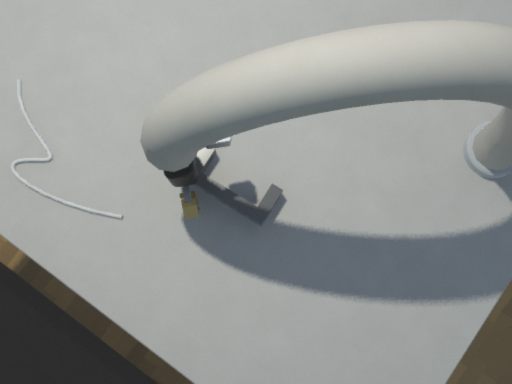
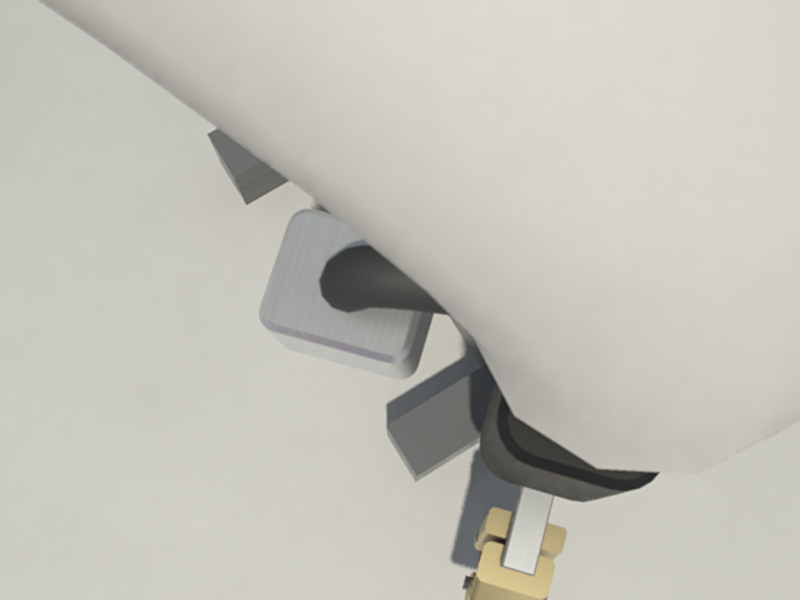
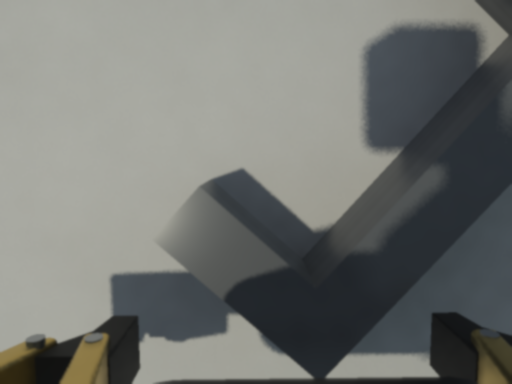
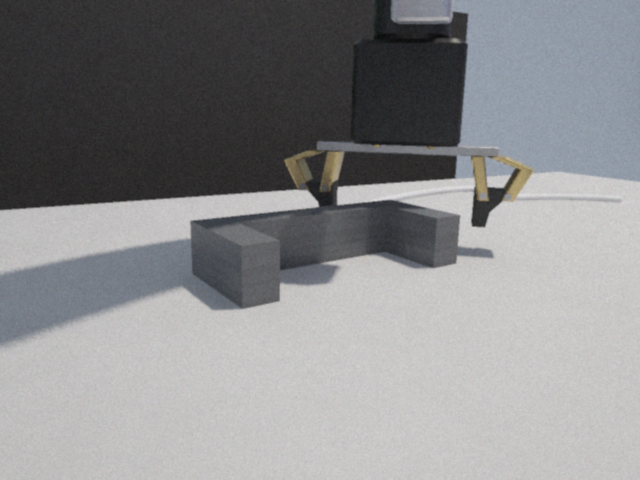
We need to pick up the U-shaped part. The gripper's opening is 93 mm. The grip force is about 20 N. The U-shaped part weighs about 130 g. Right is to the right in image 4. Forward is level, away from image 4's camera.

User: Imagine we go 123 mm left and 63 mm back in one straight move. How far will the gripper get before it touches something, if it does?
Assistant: About 27 mm
